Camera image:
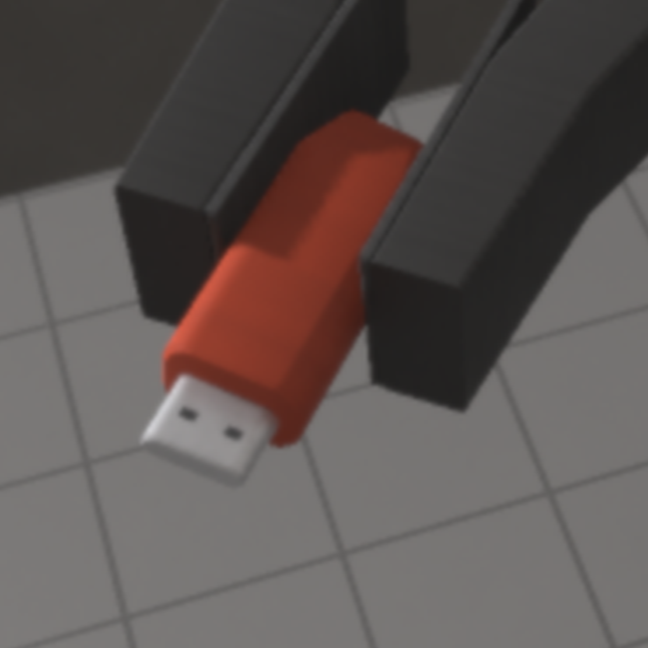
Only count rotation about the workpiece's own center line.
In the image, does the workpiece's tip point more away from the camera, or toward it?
Toward
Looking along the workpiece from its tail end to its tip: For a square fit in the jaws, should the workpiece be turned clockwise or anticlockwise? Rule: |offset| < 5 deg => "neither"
Clockwise
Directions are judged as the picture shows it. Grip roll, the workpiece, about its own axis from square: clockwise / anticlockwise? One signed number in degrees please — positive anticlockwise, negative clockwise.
-11
